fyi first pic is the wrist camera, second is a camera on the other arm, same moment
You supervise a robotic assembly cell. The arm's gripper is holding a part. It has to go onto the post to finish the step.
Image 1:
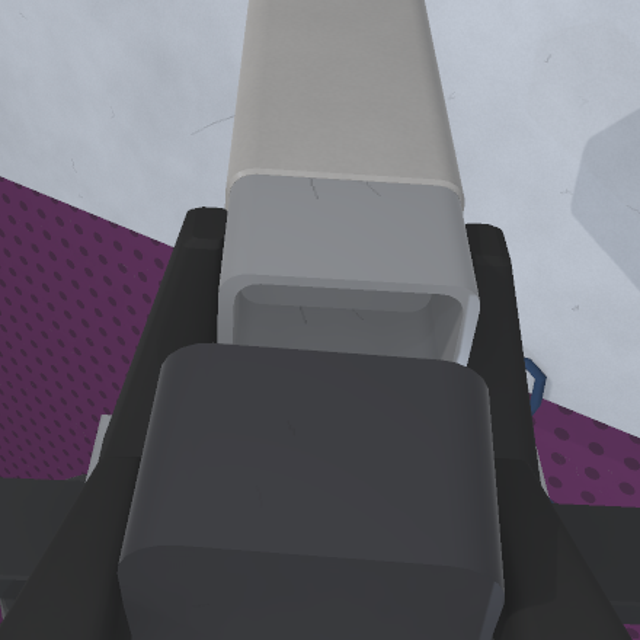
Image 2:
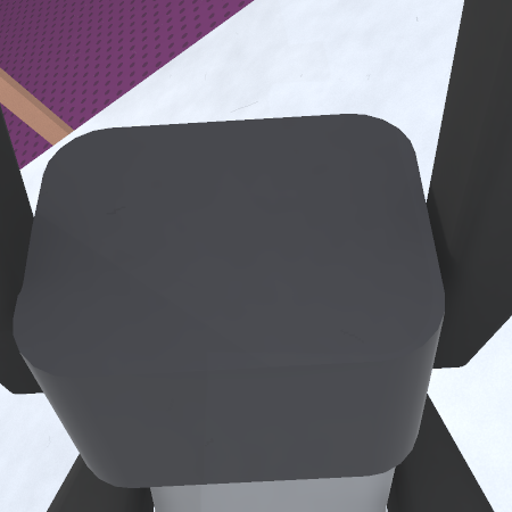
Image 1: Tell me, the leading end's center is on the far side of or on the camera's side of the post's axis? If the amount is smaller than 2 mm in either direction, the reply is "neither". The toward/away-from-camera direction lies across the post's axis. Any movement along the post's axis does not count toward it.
far side
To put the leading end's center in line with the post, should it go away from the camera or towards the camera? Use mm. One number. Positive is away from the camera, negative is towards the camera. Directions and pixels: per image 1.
-3
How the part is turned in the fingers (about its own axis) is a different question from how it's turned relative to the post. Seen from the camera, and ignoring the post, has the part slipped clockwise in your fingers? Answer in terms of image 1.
Yes
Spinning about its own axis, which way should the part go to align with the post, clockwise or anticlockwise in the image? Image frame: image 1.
It should go clockwise.
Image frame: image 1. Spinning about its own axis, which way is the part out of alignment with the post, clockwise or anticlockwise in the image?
It's out anticlockwise.
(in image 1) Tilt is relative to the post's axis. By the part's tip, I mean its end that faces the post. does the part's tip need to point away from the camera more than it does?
yes
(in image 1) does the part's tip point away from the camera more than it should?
no
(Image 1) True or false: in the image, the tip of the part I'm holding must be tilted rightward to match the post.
False
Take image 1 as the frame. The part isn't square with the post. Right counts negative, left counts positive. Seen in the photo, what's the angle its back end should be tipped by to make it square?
-4°
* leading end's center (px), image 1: x=320, y=428
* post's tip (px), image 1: x=343, y=351
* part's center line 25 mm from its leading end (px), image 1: x=307, y=618
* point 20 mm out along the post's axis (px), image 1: x=347, y=472
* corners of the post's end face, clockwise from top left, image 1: x=218, y=272, x=485, y=287, x=453, y=421, x=215, y=409
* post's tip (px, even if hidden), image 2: x=270, y=382
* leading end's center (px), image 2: x=247, y=360
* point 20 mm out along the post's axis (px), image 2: x=270, y=285
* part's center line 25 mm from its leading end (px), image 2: x=229, y=235
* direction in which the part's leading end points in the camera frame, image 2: [0.05, 0.64, 0.77]
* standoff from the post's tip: 10 mm
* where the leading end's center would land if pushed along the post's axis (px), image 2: x=249, y=405
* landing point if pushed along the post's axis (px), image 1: x=320, y=370
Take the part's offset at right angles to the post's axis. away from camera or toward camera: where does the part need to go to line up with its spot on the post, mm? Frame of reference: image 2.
away from camera, 4 mm
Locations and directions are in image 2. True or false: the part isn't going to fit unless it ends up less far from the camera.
False
